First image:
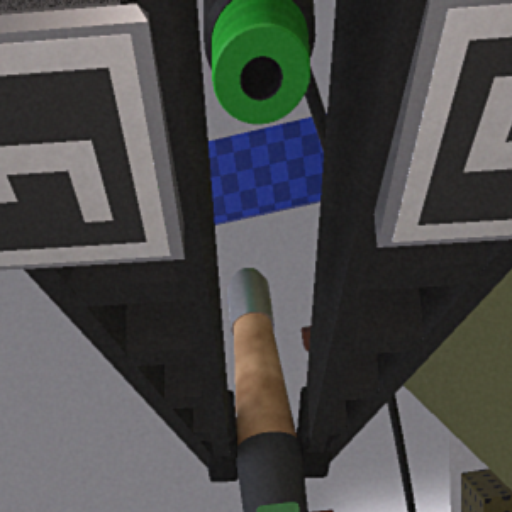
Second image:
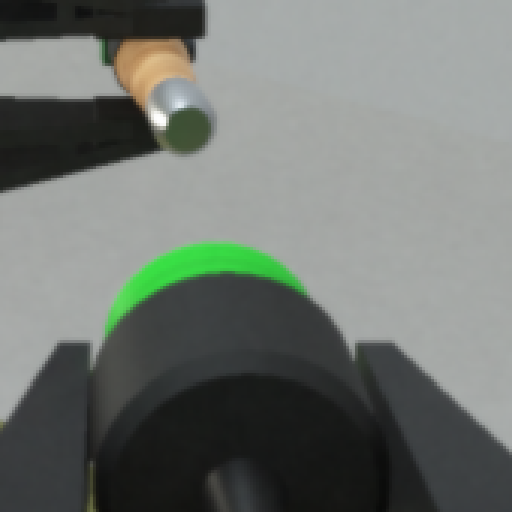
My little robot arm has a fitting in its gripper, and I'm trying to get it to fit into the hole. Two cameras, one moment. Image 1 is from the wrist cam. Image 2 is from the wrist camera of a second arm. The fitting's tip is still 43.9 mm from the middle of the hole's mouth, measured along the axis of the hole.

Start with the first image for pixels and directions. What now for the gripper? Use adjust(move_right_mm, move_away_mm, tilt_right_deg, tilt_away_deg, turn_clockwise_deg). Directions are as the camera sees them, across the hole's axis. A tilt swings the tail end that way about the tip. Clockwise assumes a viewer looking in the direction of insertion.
adjust(4.1, -1.4, -4, 3, 0)
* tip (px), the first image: (246, 279)
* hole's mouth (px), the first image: (261, 79)
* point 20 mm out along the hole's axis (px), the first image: (264, 162)
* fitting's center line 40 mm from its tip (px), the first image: (271, 479)
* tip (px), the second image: (187, 129)
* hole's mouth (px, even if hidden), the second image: (211, 340)
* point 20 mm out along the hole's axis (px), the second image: (192, 247)
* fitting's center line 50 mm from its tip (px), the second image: (140, 41)
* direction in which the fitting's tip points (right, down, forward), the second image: [0.10, 0.16, -0.98]
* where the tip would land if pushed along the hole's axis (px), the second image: (229, 297)
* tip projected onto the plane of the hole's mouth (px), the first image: (240, 88)

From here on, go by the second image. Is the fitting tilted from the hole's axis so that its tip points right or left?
right

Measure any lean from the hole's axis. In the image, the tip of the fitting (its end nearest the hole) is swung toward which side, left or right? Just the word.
right
